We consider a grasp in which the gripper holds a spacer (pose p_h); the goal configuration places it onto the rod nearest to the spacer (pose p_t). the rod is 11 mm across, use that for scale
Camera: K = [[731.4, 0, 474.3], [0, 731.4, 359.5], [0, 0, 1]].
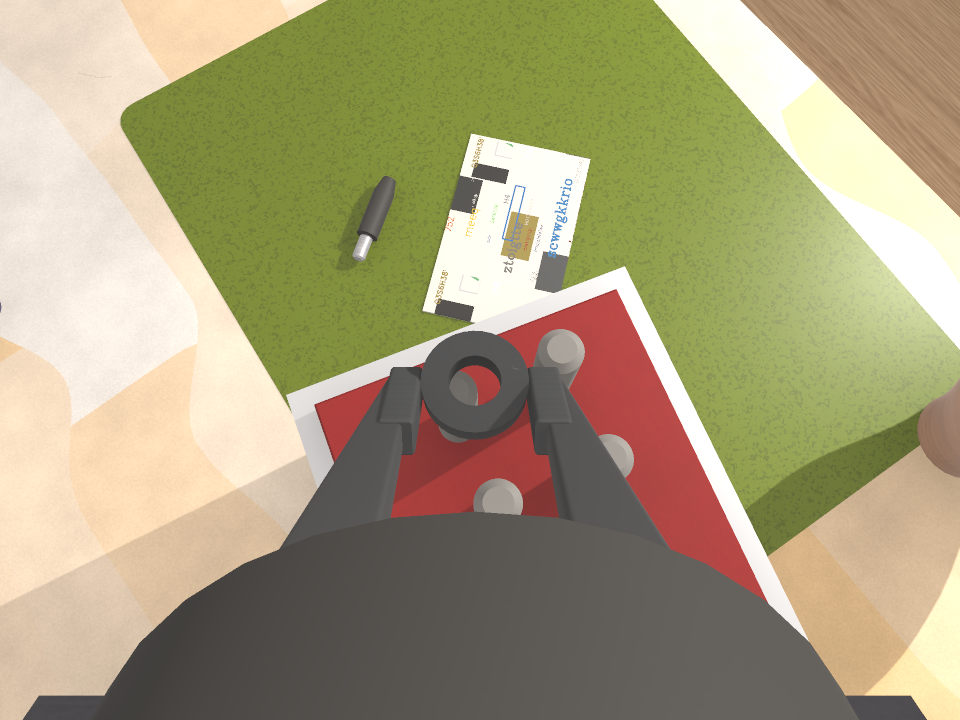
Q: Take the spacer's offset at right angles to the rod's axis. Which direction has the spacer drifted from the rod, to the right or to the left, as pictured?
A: It has drifted to the right.

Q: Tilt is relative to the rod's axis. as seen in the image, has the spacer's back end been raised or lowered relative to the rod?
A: it's been raised.

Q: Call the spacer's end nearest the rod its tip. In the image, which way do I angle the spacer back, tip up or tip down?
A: Tip up
